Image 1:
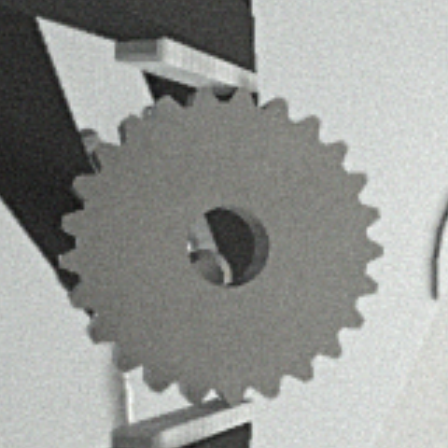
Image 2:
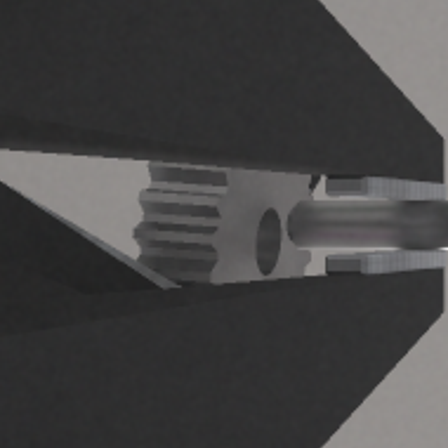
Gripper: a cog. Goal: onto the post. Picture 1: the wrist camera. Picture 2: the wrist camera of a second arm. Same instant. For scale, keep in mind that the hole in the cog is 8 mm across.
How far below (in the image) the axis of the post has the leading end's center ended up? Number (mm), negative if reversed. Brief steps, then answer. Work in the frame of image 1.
Leading end at [217, 246], post at [205, 277]
Gap along the axis ≈ 1.8 mm
Pushed straight on, it lands at [213, 246]
Its miss has a component of 30.7 px toward the top of the picture
Scale that way ≈ 9.42 px/mm
Offset = 30.7 / 9.42 = 3.3 mm
So: -3.3
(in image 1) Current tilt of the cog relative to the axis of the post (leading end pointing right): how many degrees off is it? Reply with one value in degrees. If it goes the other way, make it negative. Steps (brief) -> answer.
Leading end at [217, 246]
10 mm back along its center line: [231, 246]
If it were straight, that would be at [240, 246]
The difference has a component of 8.7 px left
At about 10.14 px/mm, that's 8.7 / 10.14 = 0.9 mm
Its back end leans asin(0.9 / 10) = 5° that way, so its leading end points right
So: 5
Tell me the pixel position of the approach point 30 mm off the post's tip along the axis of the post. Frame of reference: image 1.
[285, 286]
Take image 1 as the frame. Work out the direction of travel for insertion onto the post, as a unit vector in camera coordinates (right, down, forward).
[-0.41, -0.01, 0.91]
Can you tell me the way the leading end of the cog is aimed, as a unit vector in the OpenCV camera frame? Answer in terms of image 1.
[-0.33, -0.01, 0.94]
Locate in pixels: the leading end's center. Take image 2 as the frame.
[269, 241]
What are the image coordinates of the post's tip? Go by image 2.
[293, 225]
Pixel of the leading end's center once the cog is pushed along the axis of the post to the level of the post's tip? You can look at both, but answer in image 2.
[284, 241]
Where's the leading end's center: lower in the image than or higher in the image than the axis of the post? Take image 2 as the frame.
Lower
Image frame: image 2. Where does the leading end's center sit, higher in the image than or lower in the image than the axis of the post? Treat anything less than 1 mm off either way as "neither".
Lower
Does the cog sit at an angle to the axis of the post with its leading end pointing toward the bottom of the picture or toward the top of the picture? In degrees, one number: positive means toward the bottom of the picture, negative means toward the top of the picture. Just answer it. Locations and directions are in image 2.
5
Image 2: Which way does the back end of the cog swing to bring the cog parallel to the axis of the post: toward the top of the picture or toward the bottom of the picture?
Down
